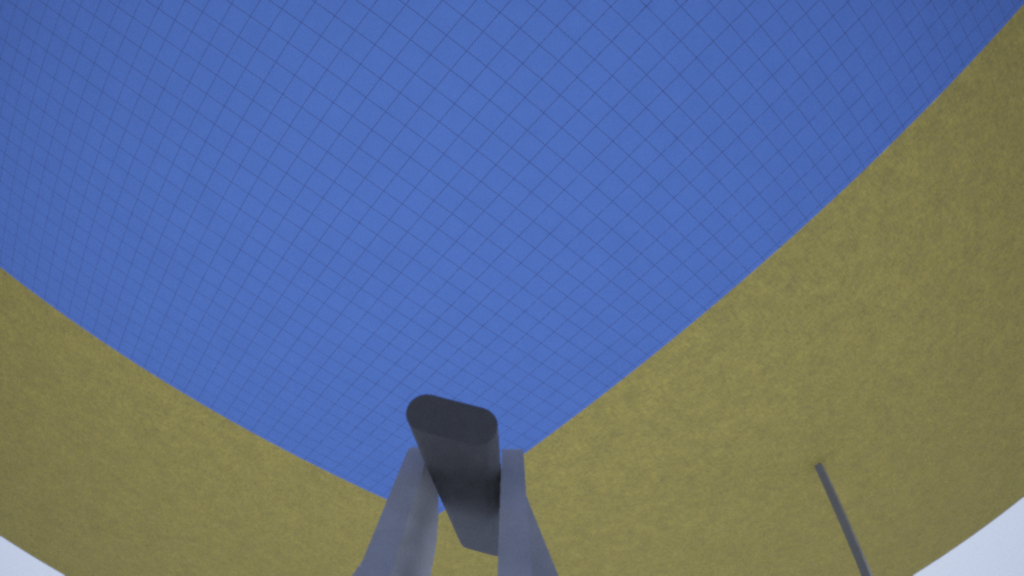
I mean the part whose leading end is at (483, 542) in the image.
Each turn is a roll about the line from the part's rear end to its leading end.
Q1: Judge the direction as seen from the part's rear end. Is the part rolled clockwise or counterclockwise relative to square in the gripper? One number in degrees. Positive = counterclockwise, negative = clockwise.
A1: -15.2
